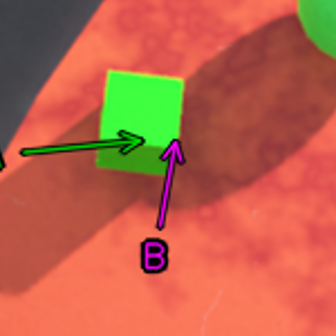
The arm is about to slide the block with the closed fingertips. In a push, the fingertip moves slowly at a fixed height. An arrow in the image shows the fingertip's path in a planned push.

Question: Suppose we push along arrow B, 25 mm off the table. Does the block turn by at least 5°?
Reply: Yes
